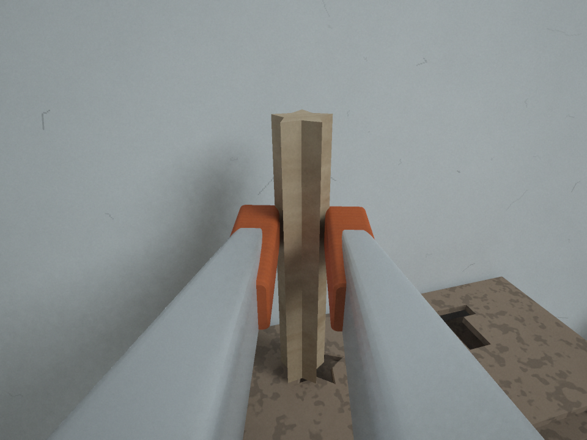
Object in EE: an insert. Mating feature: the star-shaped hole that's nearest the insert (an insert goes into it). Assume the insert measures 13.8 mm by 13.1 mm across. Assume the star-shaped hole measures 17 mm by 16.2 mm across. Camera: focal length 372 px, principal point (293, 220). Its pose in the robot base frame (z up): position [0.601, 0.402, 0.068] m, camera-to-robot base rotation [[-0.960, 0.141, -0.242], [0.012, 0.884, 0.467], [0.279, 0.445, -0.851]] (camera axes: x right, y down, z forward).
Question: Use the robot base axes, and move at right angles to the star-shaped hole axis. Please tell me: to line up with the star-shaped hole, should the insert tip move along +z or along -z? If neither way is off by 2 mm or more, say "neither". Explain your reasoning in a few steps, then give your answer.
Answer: Move right ≈ 4.4 mm, along [-0.95, 0.00, 0.32]
Move to the far side ≈ 2.0 mm, along [-0.32, 0.00, -0.95]
z: 4.4 × 0.32 + 2.0 × -0.95 = -0.5 mm
Answer: neither

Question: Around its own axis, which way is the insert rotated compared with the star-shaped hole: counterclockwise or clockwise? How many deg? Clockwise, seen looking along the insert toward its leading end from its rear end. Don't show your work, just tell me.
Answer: 0°

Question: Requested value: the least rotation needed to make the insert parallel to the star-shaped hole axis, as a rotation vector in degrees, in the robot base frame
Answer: [0, 0, 0]

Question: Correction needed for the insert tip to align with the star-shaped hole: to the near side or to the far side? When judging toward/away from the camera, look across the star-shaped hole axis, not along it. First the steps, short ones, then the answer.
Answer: Leading end at (302, 367), star-shaped hole at (316, 363)
Gap along the axis ≈ 0.2 mm
Pushed straight in, it lands at (302, 367)
Its miss has a component of 5.2 px to the near side
Scale that way ≈ 2.55 px/mm
Offset = 5.2 / 2.55 = 2.0 mm
Answer: far side

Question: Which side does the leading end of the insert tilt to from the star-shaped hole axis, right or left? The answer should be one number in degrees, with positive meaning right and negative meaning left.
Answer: 0

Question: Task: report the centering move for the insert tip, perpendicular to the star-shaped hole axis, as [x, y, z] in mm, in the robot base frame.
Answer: [-4.8, 0.0, -0.5]

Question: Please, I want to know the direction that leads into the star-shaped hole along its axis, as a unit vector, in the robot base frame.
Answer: [0.00, 1.00, 0.00]
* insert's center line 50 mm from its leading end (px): (301, 229)
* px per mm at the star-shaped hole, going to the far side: 2.5
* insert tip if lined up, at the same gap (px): (316, 362)
